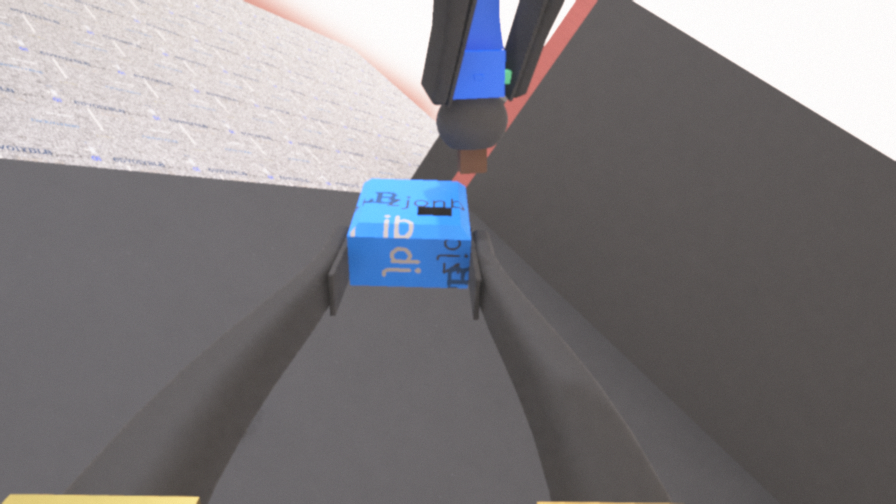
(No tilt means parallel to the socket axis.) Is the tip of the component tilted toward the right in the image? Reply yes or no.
yes
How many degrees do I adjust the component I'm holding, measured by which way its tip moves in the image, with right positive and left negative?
-4°
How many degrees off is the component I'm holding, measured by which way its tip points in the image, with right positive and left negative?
4°
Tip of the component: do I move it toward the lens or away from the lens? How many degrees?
Away from the lens, 6°
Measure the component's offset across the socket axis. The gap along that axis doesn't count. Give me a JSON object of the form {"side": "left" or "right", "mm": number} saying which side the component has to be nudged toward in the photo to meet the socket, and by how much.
{"side": "left", "mm": 9.3}
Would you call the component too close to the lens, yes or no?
No
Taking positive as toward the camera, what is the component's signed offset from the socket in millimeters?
-26.5 mm
